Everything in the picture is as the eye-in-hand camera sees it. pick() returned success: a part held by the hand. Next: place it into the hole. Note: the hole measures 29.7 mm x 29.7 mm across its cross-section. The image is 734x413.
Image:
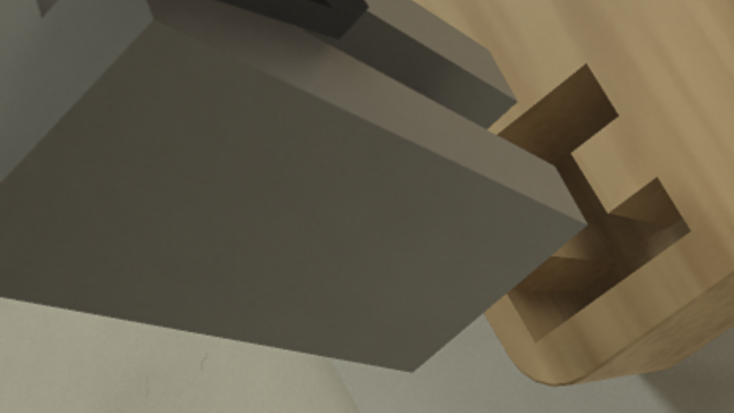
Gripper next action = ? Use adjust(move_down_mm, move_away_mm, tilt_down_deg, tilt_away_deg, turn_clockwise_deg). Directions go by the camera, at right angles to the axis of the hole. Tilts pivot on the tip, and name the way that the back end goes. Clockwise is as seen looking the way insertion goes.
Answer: adjust(-3.3, -1.5, 9, -11, 3)
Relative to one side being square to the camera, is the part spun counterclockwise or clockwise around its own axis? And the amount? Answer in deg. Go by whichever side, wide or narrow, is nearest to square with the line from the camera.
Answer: 33° clockwise
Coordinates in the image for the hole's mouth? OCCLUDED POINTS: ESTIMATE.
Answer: [560, 204]
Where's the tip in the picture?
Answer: [451, 209]
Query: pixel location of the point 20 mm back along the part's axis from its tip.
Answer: [321, 155]
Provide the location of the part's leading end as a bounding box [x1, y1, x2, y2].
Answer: [335, 66, 585, 357]
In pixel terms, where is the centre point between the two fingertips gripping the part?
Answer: [218, 117]
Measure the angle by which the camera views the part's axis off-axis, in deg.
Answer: 45
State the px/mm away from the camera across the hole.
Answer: 6.1
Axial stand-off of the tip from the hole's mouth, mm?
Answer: 25.0 mm
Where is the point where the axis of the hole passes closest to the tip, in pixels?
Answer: [465, 184]
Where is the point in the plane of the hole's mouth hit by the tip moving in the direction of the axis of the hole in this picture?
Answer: [548, 224]
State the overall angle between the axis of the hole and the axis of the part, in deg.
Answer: 14
